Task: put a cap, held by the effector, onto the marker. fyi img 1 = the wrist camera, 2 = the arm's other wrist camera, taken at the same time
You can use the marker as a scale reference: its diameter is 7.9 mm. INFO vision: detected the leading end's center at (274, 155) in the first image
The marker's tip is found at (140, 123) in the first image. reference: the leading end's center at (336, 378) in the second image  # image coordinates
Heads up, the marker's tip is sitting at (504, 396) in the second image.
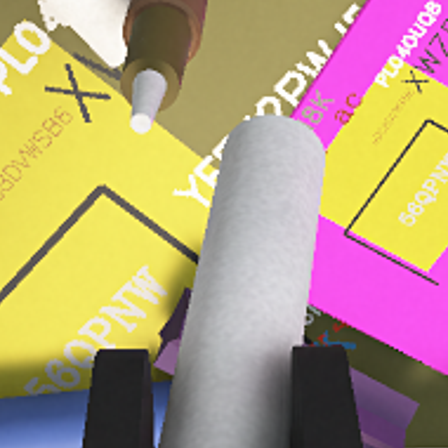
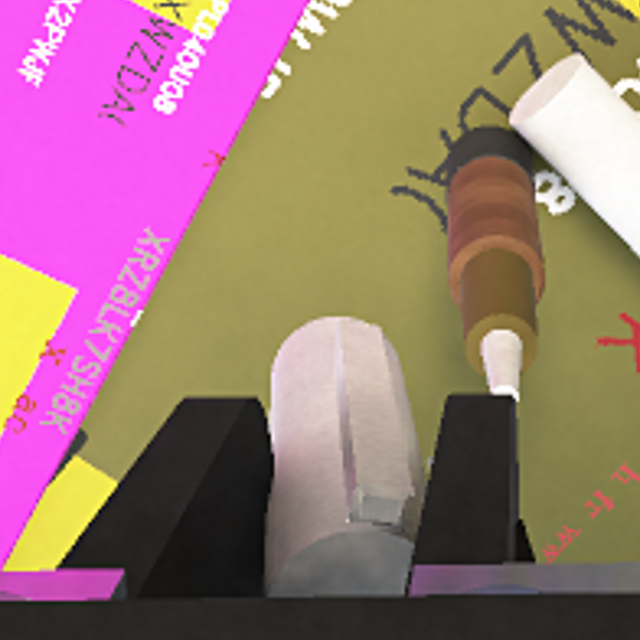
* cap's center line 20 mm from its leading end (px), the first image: (253, 275)
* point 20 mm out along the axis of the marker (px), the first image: (120, 210)
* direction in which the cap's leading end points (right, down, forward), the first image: [0.13, -0.69, 0.71]
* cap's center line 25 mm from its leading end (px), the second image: (344, 464)
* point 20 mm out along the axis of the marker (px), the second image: (512, 508)
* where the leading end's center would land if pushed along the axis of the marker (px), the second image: (337, 372)
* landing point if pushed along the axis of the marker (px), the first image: (274, 150)
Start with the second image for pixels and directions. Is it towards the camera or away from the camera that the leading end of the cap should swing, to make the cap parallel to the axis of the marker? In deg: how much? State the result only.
11° towards
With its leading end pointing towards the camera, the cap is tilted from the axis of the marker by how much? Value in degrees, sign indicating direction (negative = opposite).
-11
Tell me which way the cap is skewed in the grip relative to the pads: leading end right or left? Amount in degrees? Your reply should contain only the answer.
9° left
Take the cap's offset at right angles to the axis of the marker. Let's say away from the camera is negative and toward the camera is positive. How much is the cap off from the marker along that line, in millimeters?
+2.2 mm
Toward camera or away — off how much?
2.2 mm toward the camera.
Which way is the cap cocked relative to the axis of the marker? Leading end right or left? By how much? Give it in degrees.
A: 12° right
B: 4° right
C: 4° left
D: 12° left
C
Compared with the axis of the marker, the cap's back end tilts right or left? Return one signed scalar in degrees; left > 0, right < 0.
-4
